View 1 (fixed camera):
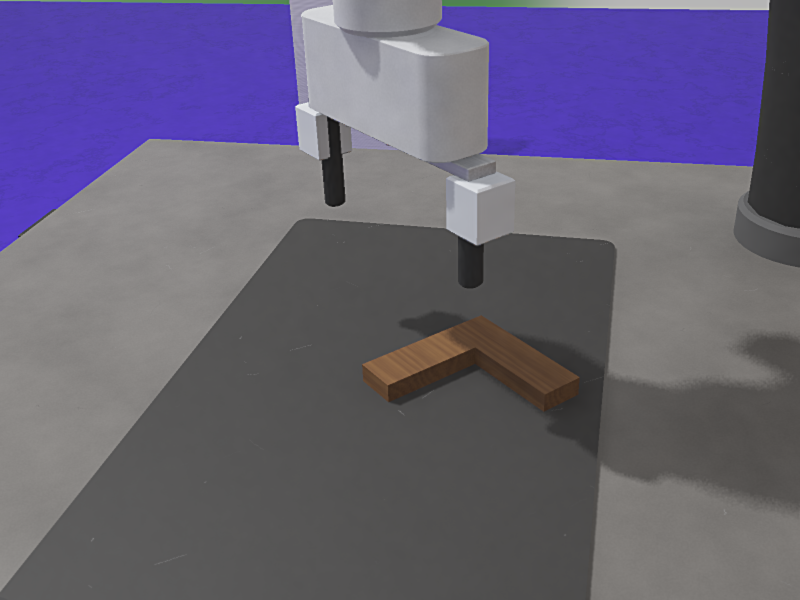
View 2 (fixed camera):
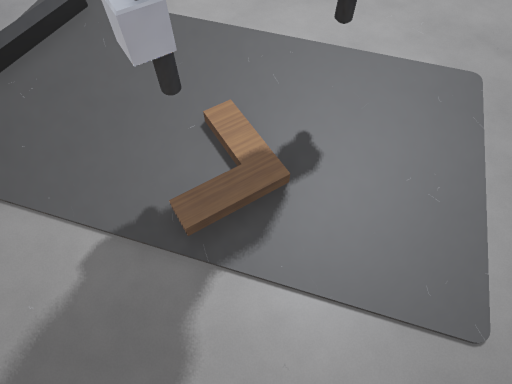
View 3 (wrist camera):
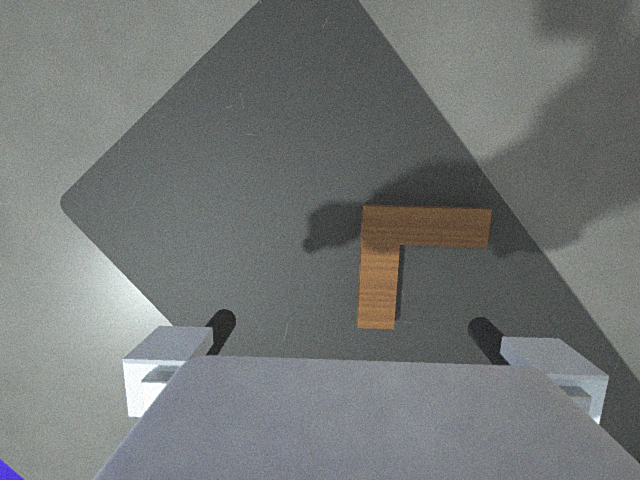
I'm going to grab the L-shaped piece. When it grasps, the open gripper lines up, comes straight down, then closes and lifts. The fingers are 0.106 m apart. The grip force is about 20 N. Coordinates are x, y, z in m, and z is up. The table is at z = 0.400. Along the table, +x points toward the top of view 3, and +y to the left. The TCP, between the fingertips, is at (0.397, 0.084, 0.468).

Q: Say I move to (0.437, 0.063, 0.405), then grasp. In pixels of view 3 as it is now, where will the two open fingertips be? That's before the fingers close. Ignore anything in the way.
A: (294, 215) and (467, 219)

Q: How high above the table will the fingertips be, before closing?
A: 0.005 m

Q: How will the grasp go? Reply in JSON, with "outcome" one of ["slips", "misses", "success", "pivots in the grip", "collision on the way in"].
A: {"outcome": "collision on the way in"}

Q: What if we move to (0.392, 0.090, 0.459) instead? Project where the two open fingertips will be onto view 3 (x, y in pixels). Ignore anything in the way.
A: (229, 320) and (445, 327)

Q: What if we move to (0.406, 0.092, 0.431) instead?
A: (239, 276) and (427, 281)
